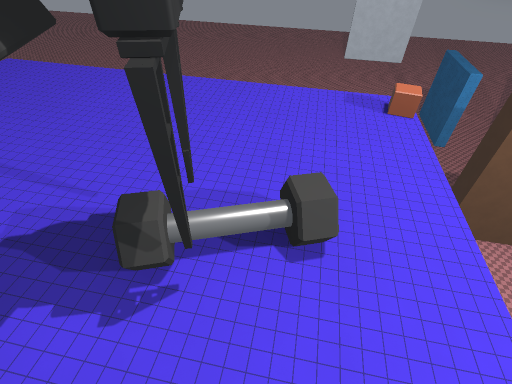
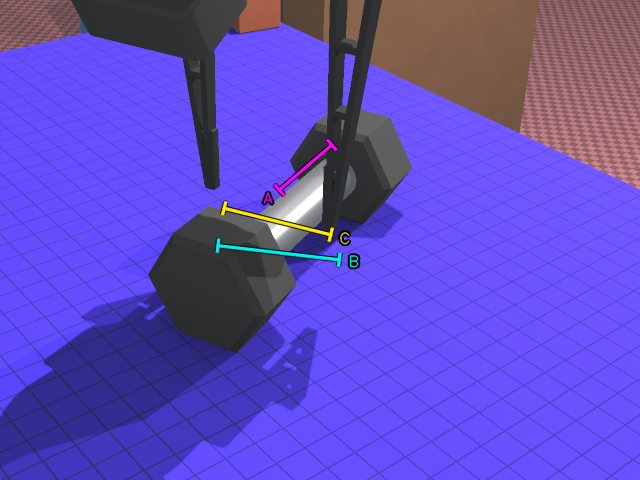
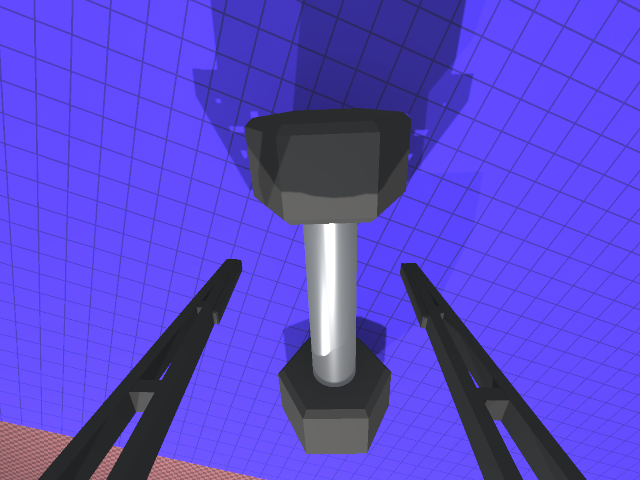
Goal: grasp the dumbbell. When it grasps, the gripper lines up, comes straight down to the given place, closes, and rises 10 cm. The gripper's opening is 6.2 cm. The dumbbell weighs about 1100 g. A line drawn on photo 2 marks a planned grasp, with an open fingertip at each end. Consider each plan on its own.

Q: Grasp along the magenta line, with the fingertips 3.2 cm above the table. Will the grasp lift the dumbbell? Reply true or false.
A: false

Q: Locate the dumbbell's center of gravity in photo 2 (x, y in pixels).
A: [292, 216]

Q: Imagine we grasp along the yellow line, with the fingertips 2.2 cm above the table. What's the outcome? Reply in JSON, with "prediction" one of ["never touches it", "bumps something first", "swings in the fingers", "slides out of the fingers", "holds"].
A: {"prediction": "holds"}
